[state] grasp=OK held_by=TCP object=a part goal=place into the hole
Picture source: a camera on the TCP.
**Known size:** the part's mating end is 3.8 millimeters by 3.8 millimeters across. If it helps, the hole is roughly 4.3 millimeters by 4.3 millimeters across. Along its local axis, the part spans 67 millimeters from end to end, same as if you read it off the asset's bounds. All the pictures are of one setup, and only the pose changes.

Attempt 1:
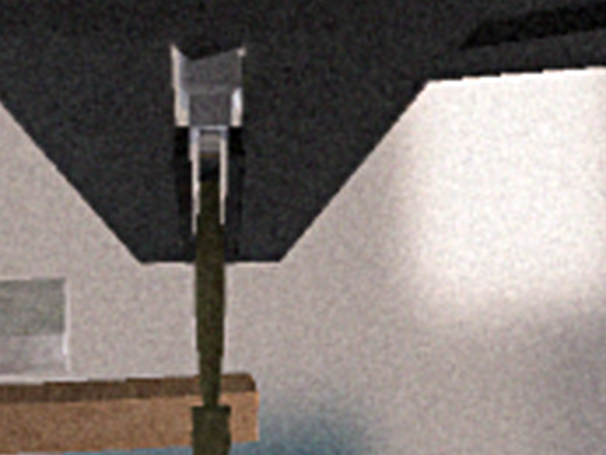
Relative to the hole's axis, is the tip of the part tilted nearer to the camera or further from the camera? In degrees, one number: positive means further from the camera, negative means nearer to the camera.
-11

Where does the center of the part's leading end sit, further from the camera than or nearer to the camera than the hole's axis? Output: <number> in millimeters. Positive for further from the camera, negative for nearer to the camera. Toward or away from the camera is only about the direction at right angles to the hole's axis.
-3.9

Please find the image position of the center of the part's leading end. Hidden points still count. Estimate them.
(209, 136)

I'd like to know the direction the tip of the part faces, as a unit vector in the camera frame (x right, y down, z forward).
[-0.01, -1.00, 0.07]

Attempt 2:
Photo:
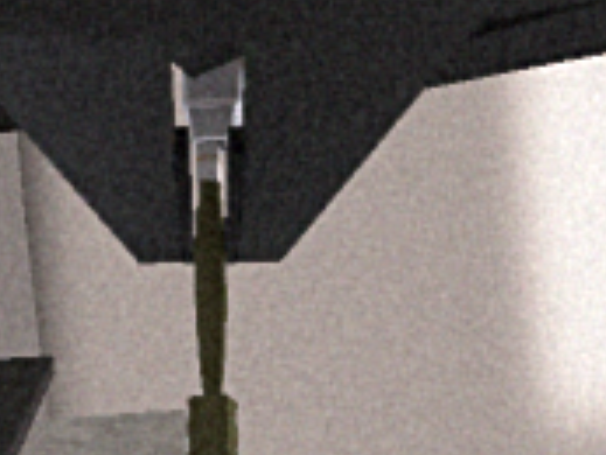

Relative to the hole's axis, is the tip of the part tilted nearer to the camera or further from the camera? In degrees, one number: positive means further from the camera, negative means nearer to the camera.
0

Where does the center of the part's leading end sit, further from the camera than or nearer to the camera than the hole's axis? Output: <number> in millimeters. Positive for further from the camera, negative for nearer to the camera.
-4.7

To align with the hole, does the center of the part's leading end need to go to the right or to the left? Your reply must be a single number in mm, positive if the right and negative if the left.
1.0

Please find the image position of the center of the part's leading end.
(209, 144)

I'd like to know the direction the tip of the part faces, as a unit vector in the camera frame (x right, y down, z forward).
[-0.03, -0.92, 0.39]

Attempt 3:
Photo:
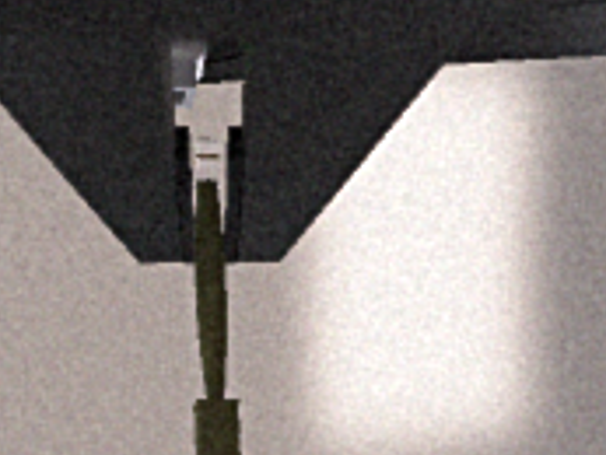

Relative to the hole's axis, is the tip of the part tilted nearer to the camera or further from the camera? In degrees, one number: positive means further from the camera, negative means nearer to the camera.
-3

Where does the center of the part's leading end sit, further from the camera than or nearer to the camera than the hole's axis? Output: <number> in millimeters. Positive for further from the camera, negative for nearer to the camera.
-2.6

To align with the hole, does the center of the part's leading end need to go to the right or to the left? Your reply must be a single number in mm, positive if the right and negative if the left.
-5.8

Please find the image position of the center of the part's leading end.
(205, 142)

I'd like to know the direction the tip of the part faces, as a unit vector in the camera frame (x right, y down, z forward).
[-0.05, -0.94, 0.34]

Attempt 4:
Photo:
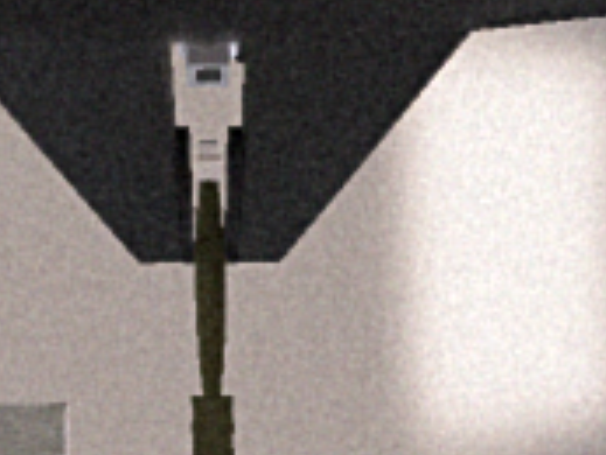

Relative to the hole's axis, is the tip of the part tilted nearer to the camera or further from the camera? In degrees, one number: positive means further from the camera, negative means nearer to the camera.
0

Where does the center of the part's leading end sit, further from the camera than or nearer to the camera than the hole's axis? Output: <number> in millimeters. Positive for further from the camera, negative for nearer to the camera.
0.0

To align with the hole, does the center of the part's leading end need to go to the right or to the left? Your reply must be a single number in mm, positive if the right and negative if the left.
0.0

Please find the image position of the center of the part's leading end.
(208, 144)

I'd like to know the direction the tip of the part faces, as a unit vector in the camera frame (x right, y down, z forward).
[-0.03, -0.92, 0.39]

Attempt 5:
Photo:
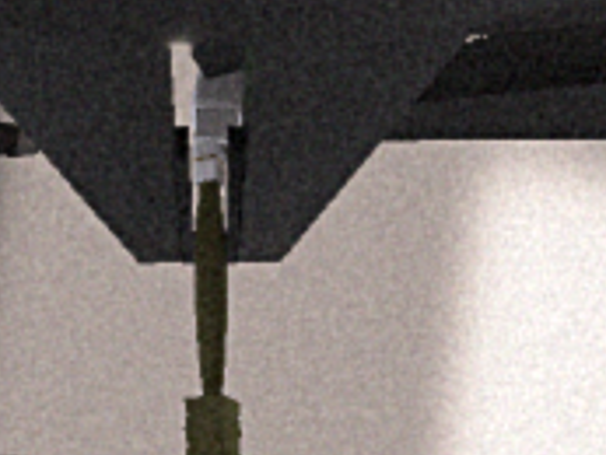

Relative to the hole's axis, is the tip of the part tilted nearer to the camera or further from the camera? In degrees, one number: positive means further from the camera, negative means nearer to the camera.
-4

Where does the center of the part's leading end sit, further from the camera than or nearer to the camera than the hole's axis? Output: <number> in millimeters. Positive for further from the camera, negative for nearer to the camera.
-3.4

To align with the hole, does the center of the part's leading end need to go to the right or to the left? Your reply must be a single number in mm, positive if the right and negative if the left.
1.2

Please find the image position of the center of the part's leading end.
(209, 144)

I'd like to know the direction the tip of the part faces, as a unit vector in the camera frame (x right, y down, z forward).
[-0.03, -0.92, 0.39]
